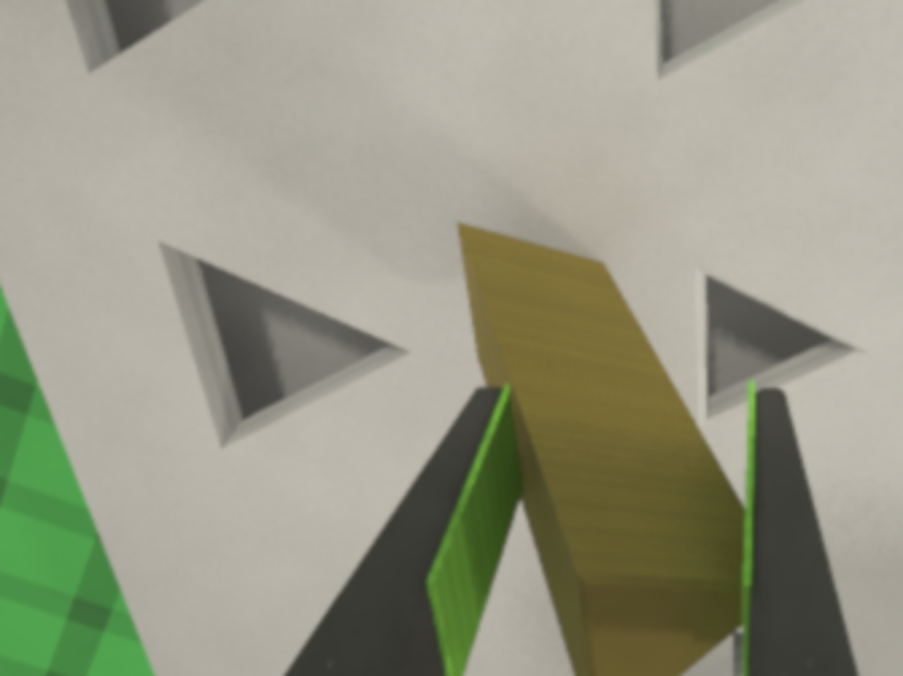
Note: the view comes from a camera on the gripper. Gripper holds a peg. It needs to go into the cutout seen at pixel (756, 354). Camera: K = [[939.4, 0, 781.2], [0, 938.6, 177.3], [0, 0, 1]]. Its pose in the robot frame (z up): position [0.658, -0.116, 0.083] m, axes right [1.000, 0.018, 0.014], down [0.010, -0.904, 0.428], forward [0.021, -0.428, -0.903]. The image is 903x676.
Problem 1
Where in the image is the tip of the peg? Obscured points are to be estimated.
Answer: [513, 279]
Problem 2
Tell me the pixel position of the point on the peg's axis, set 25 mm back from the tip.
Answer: [564, 403]
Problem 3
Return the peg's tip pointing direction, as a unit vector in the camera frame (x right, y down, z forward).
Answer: [-0.43, -0.42, 0.80]
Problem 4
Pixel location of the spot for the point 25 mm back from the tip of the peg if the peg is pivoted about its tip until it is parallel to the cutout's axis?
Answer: [452, 412]
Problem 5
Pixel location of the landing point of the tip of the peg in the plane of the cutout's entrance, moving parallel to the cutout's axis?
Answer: [522, 261]
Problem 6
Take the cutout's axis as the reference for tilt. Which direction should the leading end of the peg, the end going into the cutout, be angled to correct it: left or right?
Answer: right
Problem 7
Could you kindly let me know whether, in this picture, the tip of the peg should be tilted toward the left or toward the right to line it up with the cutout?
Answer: The tip should be tilted toward the right.
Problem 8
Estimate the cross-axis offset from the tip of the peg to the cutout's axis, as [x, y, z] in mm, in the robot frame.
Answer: [29.8, -14.2, 0.0]
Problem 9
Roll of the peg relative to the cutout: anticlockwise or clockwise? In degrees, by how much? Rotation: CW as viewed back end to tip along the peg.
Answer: 0 degrees
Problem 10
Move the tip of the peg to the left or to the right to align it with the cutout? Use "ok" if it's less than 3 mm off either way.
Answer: right
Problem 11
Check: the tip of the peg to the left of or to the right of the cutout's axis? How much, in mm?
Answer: 32 mm left
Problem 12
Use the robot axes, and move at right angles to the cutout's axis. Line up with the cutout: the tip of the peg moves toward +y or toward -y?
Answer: -y
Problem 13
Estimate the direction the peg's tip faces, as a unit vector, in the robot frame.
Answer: [-0.42, 0.03, -0.91]
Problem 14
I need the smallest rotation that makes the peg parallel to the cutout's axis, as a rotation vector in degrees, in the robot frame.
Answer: [-2, -25, 0]
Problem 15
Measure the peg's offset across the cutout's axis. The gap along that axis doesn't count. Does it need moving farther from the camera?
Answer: Yes.
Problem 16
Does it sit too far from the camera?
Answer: No.
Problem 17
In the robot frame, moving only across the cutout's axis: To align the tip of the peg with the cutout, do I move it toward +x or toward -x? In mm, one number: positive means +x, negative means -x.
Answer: 30
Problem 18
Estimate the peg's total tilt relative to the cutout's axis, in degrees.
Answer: 25
